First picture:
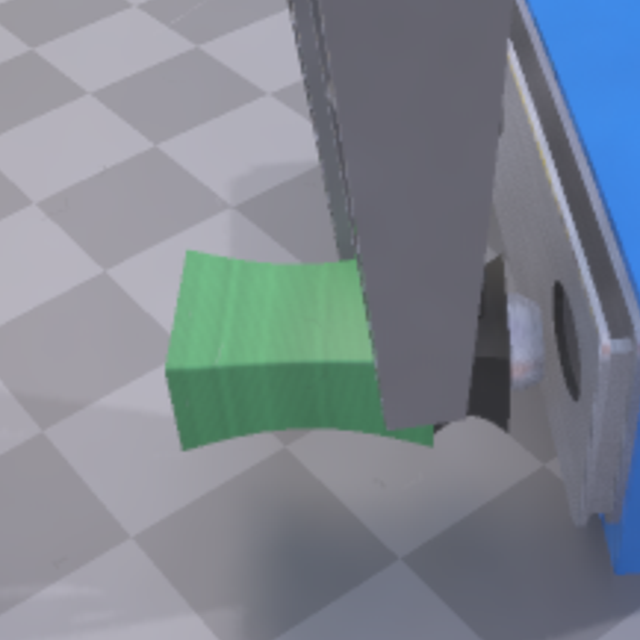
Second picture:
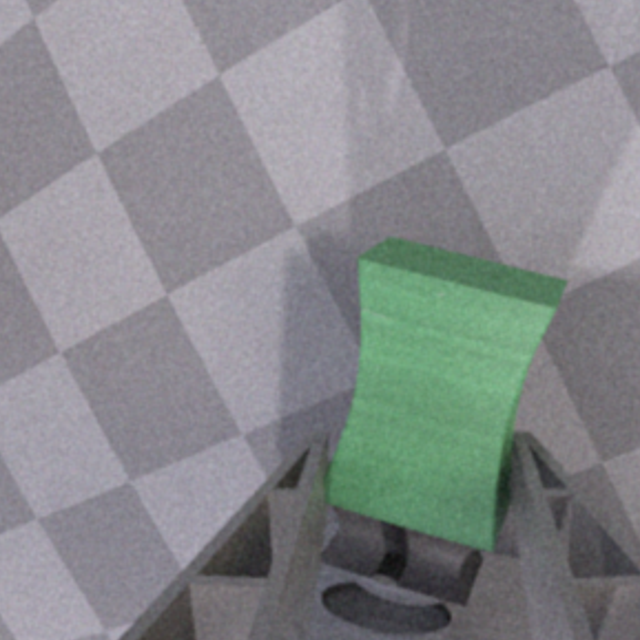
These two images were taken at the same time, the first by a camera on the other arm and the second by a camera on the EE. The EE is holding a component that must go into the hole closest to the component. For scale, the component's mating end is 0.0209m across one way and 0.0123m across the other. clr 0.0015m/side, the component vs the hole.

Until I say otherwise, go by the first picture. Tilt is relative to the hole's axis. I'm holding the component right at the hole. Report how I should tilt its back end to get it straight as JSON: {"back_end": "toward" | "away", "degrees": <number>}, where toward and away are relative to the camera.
{"back_end": "toward", "degrees": 4.9}
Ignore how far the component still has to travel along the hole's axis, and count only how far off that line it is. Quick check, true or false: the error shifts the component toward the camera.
False
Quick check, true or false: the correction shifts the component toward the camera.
True
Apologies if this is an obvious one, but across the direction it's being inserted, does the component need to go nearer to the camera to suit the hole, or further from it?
nearer
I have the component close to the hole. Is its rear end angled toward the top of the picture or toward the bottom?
Top
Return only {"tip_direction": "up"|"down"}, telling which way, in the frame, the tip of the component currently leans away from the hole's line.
{"tip_direction": "down"}
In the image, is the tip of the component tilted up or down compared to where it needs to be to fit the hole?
down
